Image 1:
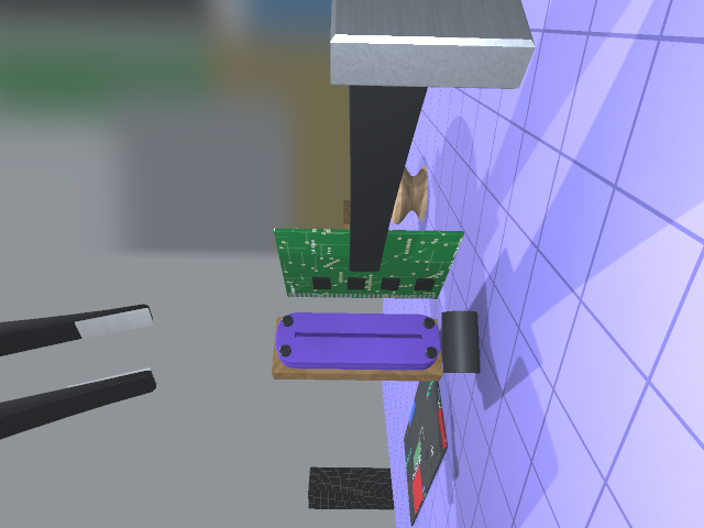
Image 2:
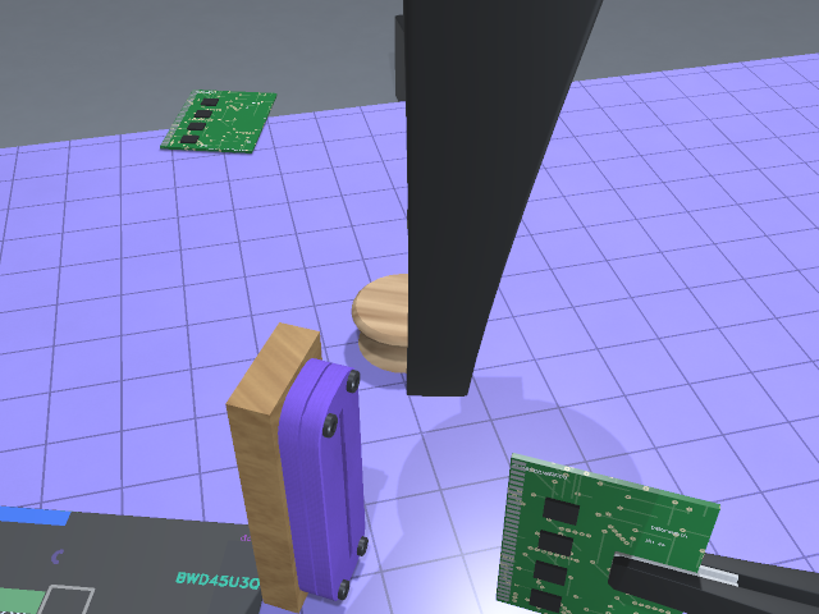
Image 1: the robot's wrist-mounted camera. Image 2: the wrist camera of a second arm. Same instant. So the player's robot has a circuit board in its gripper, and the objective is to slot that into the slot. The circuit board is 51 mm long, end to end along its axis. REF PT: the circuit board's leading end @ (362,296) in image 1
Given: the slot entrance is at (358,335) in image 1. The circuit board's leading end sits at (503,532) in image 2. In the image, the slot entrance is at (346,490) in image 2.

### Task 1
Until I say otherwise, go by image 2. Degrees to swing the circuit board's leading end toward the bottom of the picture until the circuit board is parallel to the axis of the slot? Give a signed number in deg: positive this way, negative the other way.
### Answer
0
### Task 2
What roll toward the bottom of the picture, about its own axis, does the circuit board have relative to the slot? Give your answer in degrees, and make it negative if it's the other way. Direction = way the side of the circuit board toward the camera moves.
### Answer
0
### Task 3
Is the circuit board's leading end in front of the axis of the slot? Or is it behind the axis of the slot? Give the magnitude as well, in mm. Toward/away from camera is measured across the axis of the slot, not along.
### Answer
In front, 0.1 mm
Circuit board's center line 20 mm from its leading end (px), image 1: (364,274)
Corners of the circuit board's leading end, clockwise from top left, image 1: (290,293), (434,295), (434,299), (290,297)
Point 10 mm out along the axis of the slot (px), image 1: (359,328)
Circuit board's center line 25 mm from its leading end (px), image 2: (594,557)
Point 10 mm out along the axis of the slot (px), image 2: (379,499)
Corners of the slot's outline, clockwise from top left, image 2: (342,408), (352,553), (349,560), (339,415)
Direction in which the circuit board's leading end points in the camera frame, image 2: [-0.95, -0.20, 0.25]
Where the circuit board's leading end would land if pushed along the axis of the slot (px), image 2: (346,490)
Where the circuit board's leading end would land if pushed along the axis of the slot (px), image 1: (358,335)
